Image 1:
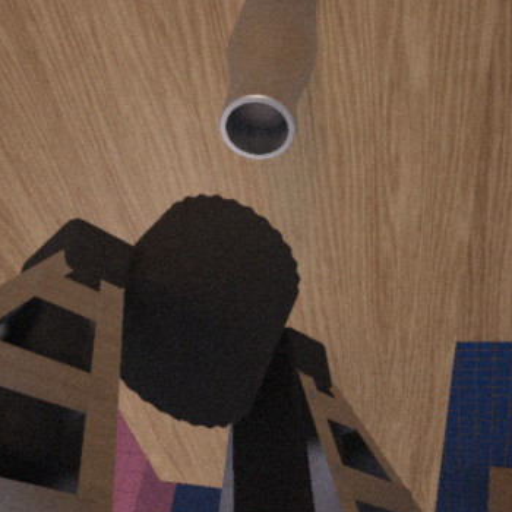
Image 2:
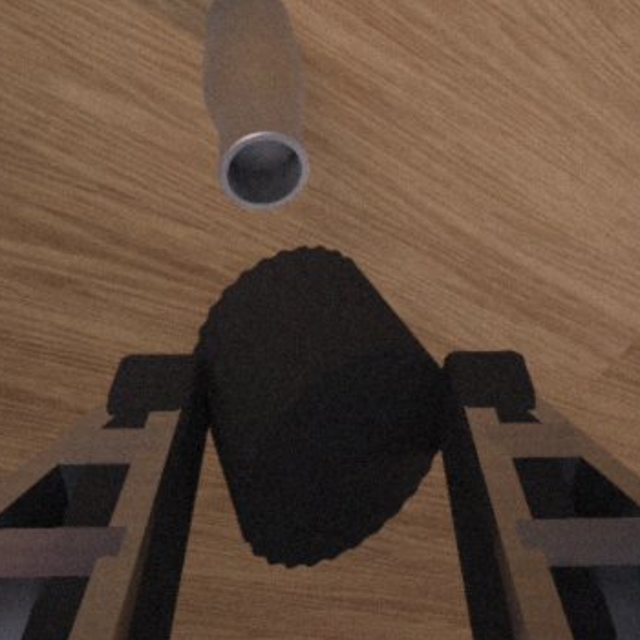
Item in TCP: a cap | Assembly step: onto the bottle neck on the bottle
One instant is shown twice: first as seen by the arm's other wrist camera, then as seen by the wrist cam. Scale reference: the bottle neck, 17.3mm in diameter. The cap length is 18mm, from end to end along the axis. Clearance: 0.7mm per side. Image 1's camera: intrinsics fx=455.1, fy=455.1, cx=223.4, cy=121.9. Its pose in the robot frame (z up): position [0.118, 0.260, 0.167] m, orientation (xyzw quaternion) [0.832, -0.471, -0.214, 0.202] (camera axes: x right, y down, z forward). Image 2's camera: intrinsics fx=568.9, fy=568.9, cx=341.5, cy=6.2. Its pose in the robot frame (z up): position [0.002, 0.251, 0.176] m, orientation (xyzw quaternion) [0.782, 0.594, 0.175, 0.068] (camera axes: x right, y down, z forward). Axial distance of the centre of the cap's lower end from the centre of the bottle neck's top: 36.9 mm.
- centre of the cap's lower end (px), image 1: (225, 260)
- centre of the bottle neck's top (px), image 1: (256, 129)
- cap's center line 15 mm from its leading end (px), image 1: (176, 334)
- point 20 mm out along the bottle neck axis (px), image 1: (245, 188)
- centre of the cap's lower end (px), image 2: (286, 332)
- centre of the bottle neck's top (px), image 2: (264, 172)
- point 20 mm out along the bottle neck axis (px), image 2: (273, 247)
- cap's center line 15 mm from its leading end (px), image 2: (339, 429)
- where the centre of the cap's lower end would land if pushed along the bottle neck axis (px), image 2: (266, 167)
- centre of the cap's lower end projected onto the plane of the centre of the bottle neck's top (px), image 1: (252, 131)

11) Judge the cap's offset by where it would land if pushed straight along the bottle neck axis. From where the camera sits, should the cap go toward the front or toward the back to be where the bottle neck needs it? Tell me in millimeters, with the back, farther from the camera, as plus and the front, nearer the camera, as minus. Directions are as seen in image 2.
+1 mm

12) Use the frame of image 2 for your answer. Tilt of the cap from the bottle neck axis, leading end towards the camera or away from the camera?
away

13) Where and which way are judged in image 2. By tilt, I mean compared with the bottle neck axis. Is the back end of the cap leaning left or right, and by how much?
Right, 17°

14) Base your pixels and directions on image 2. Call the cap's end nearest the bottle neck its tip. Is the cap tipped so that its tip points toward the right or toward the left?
Its tip points toward the left.

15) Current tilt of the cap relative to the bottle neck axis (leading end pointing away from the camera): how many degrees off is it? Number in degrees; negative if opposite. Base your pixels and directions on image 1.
5

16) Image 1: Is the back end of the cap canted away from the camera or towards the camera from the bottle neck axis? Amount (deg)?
towards, 5°
